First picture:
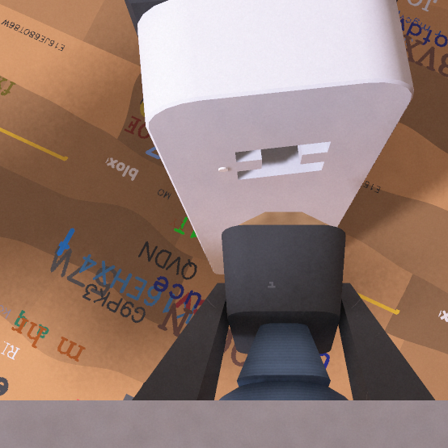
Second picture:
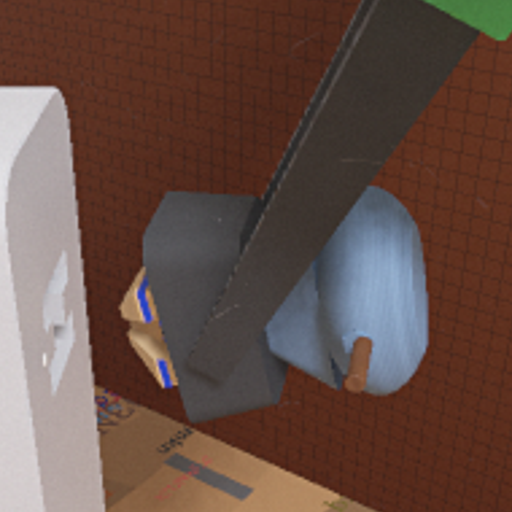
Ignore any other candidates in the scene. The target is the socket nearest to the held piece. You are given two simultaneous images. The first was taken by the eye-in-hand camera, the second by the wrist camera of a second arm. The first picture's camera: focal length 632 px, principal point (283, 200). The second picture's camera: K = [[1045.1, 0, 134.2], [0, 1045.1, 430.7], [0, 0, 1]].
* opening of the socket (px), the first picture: (281, 161)
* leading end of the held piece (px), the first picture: (283, 219)
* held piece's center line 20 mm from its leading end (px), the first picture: (283, 318)
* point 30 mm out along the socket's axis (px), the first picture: (301, 306)
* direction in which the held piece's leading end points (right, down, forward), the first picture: [0.00, -0.89, 0.45]
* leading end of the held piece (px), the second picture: (131, 314)
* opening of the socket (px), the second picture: (59, 321)
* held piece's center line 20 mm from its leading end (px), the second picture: (248, 303)
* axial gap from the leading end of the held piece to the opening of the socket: 12.9 mm
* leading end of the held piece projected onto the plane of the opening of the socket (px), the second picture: (56, 312)
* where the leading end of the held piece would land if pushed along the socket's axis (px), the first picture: (275, 158)
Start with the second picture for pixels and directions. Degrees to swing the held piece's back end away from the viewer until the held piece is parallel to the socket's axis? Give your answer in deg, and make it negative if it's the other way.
13.0
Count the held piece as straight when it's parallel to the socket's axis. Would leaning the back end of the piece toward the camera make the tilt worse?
Yes
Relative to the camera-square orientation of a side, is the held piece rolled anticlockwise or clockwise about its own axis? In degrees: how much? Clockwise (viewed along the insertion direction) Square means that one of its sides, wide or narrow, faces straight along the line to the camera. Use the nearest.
anticlockwise, 30.5 degrees
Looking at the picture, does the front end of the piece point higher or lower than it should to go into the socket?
lower
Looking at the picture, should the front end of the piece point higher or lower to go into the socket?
higher
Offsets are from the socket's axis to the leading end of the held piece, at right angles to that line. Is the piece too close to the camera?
Yes.
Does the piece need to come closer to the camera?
No.
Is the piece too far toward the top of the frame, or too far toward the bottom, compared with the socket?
Too far toward the top
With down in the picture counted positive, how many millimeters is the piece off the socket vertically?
-1.6 mm
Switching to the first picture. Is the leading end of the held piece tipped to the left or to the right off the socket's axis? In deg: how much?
right, 7.0 degrees
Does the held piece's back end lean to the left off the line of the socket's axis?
yes
